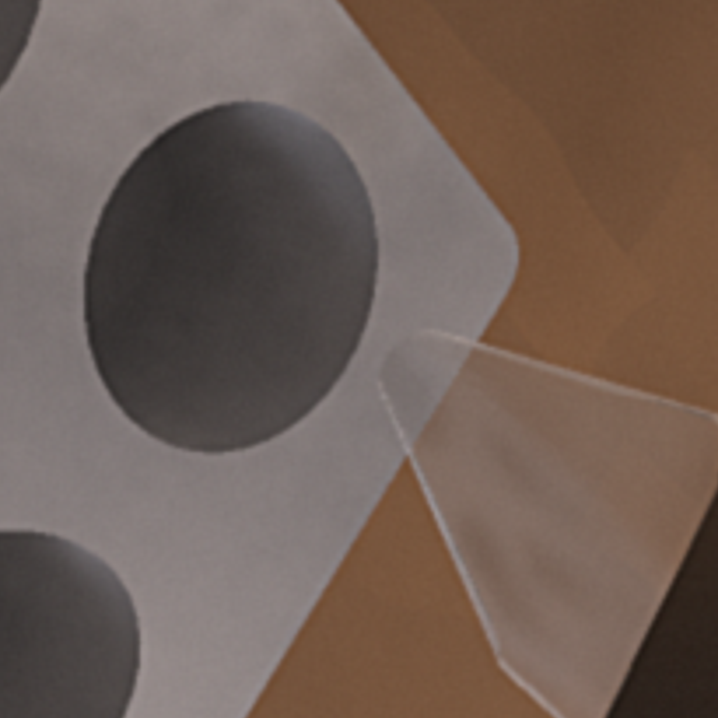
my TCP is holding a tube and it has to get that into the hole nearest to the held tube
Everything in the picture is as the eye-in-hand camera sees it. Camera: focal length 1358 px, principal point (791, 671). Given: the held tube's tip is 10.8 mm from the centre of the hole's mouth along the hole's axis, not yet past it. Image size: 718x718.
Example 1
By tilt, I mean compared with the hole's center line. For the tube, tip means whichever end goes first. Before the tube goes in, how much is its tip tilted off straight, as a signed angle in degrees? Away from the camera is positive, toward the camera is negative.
-11°
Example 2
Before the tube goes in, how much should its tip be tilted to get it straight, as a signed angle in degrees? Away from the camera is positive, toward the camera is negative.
+11°
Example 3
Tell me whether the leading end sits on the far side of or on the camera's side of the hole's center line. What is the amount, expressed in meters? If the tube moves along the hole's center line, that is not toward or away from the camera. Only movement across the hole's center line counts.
far side, 0.0093 m
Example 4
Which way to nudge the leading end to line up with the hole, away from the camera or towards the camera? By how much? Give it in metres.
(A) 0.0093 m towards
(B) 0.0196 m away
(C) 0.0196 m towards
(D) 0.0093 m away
A
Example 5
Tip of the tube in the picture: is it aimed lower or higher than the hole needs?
higher
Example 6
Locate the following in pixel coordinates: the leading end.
(409, 362)
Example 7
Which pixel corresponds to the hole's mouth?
(245, 286)
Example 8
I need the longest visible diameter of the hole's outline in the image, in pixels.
357 px
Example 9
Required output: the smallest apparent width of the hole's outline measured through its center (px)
286 px
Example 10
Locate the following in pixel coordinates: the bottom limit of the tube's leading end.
(385, 394)
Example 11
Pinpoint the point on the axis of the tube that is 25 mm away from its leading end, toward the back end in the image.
(618, 546)
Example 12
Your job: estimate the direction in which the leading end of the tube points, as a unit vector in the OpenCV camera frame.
[-0.74, -0.65, 0.15]
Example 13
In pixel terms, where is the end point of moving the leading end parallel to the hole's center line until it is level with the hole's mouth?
(321, 321)
